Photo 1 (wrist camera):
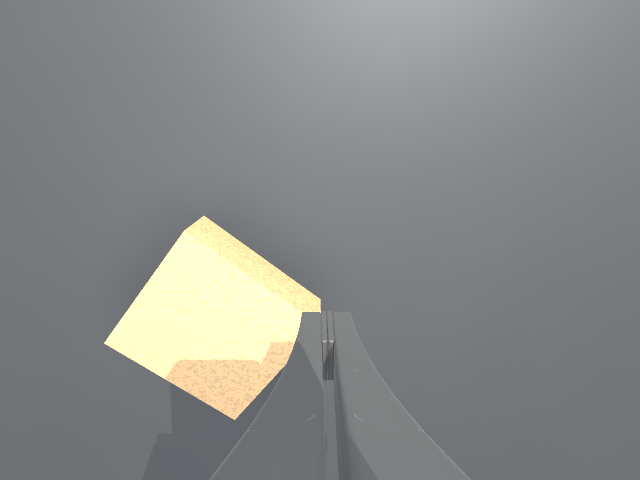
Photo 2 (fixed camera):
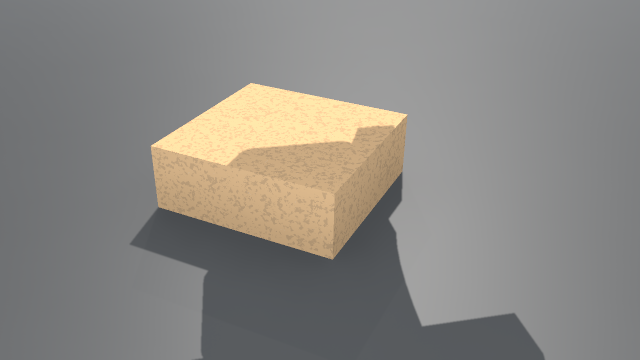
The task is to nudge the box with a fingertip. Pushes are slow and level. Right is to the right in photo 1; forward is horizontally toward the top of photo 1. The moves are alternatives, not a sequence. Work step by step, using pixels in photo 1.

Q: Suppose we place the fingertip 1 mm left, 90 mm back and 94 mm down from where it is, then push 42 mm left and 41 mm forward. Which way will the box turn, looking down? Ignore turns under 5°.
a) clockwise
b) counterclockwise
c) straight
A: Center of mass: [219, 319]
Path: [320, 364] to [258, 314]
Looking along the push, its line passes 15 mm right of the center of mass.
Pushing on the right turns it counterclockwise.
Answer: b

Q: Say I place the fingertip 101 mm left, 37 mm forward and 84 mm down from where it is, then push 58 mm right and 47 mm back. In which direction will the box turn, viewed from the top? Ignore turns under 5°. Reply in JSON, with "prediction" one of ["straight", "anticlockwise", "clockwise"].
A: Center of mass: [219, 319]
Path: [145, 191] to [252, 267]
Looking along the push, its line passes 43 mm left of the center of mass.
Pushing on the left turns it clockwise.
Answer: {"prediction": "clockwise"}

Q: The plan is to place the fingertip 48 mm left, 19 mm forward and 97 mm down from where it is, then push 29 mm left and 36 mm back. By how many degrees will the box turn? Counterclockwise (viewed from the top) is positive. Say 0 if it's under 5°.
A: Center of mass: [219, 319]
Path: [245, 217] to [204, 270]
Looking along the push, its line passes 26 mm right of the center of mass.
Pushing on the right turns it counterclockwise.
Answer: 26

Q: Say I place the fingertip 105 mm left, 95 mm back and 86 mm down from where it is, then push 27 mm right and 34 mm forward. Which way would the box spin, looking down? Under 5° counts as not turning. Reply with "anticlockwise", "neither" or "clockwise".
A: Center of mass: [219, 319]
Path: [170, 379] to [205, 337]
The line of the push goes through the center of mass.
That leaves almost no lever to turn it.
Answer: neither

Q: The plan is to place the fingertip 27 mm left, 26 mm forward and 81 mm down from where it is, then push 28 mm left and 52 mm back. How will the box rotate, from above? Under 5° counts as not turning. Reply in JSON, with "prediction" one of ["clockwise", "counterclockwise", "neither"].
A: Center of mass: [219, 319]
Path: [275, 211] to [233, 293]
Looking along the push, its line passes 1 mm left of the center of mass.
That leaves almost no lever to turn it.
Answer: {"prediction": "neither"}
